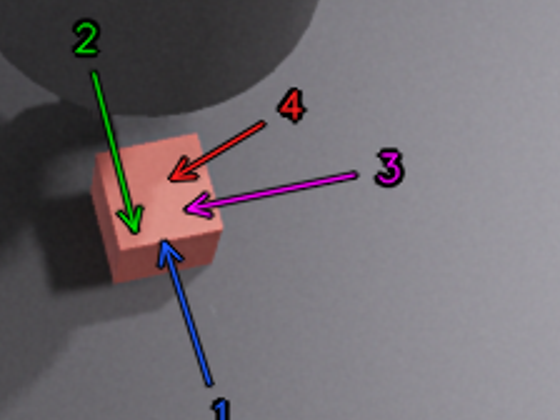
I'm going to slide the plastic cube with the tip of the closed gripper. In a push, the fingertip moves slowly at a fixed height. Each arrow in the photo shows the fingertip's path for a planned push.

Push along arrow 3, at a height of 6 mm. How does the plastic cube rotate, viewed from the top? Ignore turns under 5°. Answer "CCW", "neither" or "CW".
neither

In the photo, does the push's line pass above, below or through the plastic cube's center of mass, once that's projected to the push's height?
Through it

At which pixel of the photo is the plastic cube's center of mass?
(155, 209)

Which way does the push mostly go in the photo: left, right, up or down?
left
